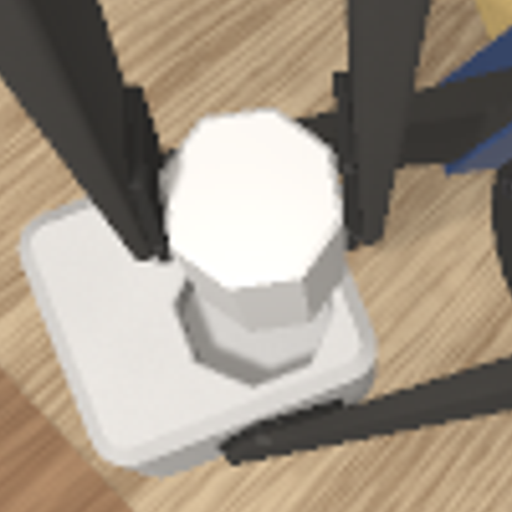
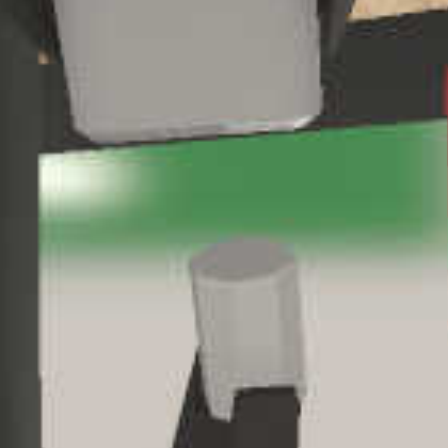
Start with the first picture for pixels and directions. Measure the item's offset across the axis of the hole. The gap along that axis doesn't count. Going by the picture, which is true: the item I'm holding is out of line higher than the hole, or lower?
higher

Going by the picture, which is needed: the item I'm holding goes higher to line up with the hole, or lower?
lower

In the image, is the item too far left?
No
